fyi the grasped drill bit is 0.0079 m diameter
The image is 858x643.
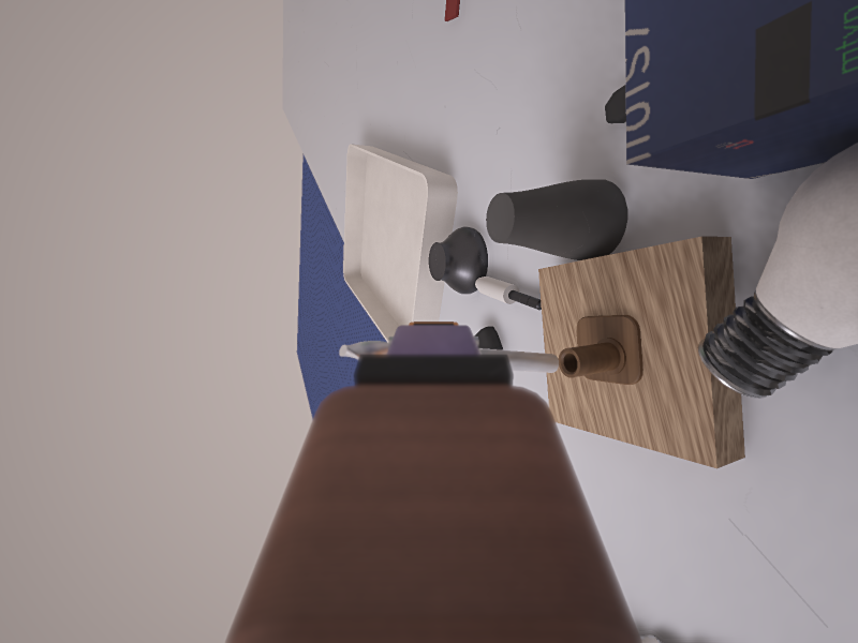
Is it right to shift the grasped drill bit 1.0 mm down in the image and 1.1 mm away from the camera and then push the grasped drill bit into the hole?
Not yet. That move goes the wrong way. Tilt the grasped drill bit's rear end 9.2 deg down in the image and 5.6 deg away from the camera, pivoting on its leading end. Shift the grasped drill bit 1.0 mm down in the image and 1.1 mm toward the camera. Then push it straight in.
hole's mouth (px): [568, 363]
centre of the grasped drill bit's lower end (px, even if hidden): [553, 363]
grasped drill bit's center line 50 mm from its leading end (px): [452, 357]
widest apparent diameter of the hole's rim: 20 px
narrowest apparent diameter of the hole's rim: 14 px
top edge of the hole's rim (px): [566, 353]
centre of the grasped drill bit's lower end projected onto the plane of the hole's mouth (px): [566, 361]
